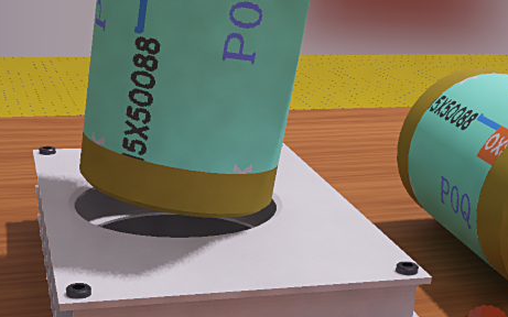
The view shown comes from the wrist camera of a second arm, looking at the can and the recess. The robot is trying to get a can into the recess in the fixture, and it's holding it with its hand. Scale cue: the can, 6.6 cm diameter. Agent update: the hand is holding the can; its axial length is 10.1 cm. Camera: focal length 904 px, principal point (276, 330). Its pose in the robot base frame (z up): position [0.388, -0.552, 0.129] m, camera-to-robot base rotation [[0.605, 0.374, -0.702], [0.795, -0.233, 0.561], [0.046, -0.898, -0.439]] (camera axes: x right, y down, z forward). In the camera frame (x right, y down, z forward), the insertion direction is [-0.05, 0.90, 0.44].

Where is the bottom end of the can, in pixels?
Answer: (176, 187)
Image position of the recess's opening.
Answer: (176, 200)
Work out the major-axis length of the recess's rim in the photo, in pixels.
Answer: 202 px
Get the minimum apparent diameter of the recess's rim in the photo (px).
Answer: 63 px
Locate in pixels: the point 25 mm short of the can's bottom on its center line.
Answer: (186, 115)
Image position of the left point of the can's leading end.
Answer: (85, 173)
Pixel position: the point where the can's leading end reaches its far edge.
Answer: (175, 164)
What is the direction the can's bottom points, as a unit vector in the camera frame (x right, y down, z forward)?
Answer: [-0.19, 0.90, 0.39]
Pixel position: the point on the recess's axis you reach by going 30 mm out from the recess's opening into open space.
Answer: (176, 114)
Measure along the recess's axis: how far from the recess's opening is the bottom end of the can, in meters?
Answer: 0.0056 m
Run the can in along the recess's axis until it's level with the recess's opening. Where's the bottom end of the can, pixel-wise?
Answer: (176, 202)
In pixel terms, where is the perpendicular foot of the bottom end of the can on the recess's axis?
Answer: (176, 185)
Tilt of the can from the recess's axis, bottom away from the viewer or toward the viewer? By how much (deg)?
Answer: Toward, 2 degrees
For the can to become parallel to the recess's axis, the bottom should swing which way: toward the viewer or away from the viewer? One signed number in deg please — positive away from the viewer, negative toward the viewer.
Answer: 2
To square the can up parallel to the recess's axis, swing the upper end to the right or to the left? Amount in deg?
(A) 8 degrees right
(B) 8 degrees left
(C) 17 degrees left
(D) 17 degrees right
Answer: B
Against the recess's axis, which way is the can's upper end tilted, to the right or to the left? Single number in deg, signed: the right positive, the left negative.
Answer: 8
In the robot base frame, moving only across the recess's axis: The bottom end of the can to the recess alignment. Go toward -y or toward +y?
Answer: +y
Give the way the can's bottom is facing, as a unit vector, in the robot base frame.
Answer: [-0.05, -0.14, -0.99]
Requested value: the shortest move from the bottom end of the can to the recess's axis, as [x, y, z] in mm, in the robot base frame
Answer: [-2.1, 1.5, 0.0]
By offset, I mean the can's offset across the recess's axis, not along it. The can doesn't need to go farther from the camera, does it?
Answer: Yes, it does.
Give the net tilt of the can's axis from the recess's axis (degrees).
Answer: 8 degrees
